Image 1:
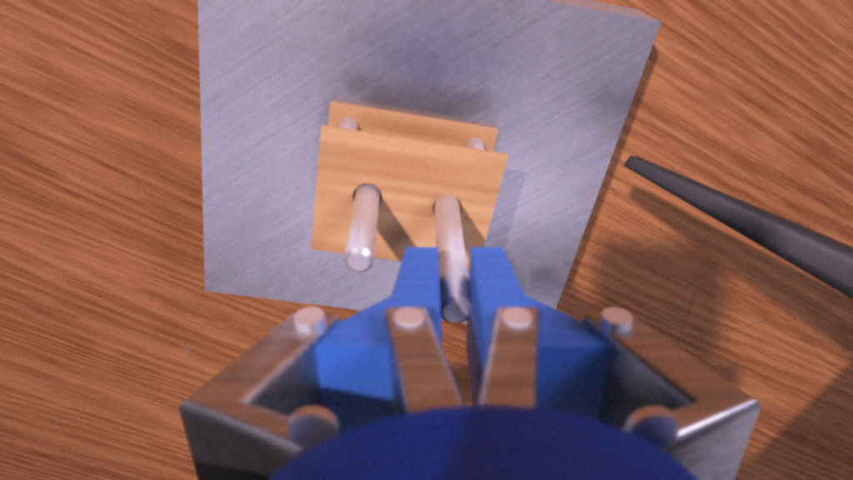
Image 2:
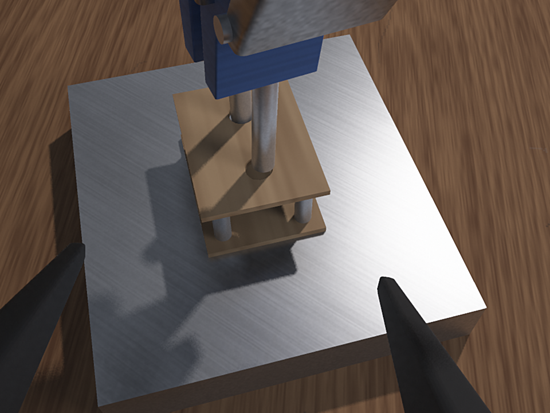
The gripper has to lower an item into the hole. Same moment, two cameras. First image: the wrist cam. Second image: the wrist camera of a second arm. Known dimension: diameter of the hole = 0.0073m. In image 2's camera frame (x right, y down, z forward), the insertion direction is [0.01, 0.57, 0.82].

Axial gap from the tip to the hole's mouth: 0.3 mm
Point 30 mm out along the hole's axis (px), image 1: [454, 273]
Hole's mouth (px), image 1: [447, 208]
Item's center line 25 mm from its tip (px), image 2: [264, 96]

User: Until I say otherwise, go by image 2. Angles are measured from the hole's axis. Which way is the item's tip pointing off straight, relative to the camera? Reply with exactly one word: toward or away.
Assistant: toward

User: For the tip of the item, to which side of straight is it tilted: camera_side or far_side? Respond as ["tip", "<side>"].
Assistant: ["tip", "camera_side"]
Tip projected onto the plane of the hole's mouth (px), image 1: [446, 203]

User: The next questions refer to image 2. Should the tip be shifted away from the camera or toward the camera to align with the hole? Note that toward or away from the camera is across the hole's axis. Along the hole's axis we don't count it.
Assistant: Toward

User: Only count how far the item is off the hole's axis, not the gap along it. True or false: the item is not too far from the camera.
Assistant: False
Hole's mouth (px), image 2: [258, 168]

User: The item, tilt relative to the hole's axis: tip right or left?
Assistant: Left

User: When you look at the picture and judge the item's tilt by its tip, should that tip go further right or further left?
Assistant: The tip should go further right.
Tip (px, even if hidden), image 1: [446, 204]
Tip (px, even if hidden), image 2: [263, 165]
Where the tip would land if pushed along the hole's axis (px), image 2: [263, 166]

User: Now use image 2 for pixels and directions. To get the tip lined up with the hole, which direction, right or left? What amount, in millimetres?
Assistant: Left, 1.3 mm

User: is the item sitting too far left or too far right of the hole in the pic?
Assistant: too far right
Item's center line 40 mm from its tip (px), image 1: [453, 288]
